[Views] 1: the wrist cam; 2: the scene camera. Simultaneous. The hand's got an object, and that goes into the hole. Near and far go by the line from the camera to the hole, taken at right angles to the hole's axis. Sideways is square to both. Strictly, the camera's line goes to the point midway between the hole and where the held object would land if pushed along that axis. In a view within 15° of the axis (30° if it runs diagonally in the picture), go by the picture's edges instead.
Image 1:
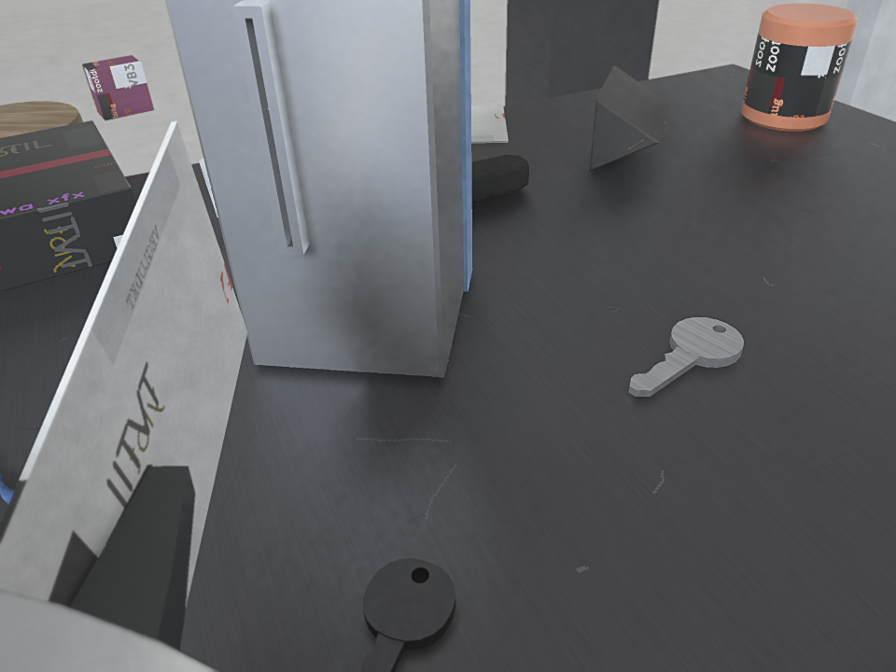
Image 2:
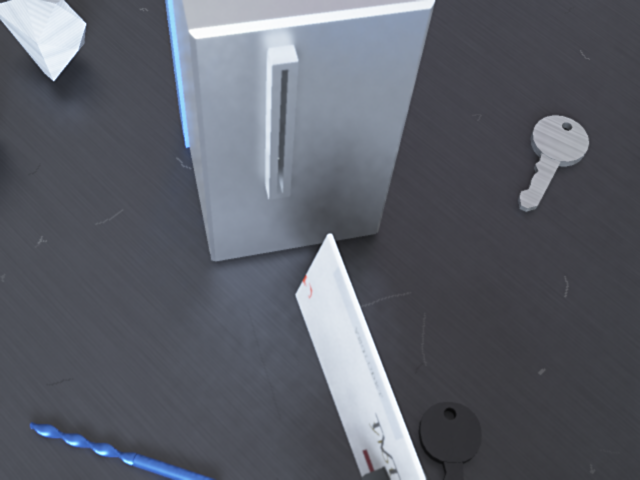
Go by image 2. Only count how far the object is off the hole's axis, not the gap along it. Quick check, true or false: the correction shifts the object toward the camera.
True
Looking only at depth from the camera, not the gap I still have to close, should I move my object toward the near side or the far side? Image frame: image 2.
Toward the near side.
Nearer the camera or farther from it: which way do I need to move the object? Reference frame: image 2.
Nearer the camera.
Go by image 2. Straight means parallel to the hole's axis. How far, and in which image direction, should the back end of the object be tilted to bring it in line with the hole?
6° to the left
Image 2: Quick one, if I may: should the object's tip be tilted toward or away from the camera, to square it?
Away
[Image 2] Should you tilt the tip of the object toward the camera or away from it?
away
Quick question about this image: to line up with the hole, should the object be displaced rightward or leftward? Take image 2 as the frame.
It should be displaced rightward.
